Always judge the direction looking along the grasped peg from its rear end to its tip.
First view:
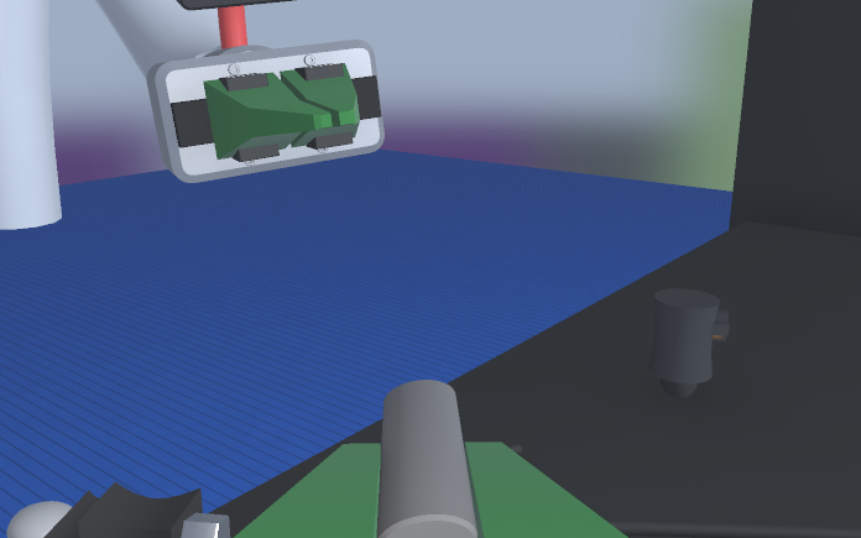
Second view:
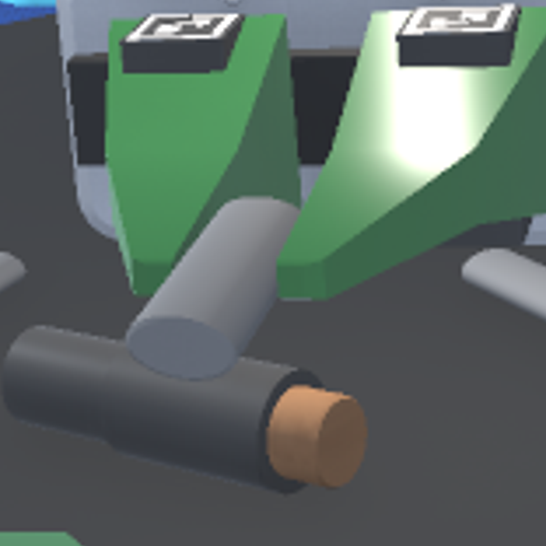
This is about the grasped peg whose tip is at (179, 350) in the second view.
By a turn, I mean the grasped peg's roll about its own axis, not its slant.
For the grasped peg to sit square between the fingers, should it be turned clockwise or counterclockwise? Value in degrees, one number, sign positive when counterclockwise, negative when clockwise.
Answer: -9
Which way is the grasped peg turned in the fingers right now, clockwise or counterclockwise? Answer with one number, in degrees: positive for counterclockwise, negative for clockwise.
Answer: 9
